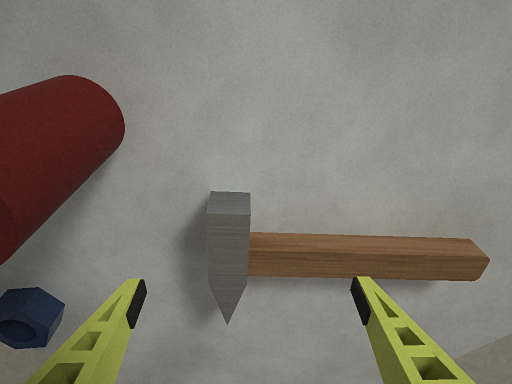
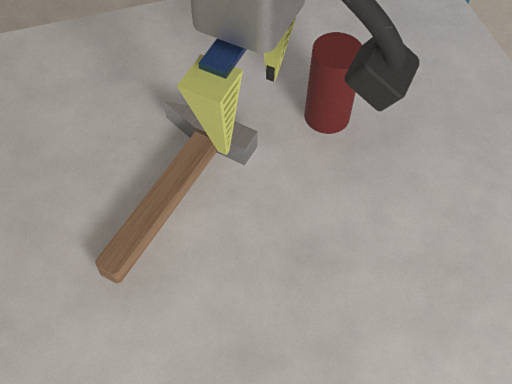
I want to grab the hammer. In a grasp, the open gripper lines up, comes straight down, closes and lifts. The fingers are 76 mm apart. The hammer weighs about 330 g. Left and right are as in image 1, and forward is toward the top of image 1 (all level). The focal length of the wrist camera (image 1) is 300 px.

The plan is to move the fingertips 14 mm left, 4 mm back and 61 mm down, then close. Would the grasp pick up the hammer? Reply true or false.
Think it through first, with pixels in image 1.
Open fingertips: (153, 205) and (291, 204)
Their height above the table: 11 mm
Way in: clear.
The fingers overlap it by 12 mm from their tips.
Width at the pads: 22 mm
Once gripped, the pads press on it head-on.
Weight: about 330 g
Center of mass: (242, 252), 36 mm horizontally from the middle of where it's gripped
The pads can hold that.
Answer: true
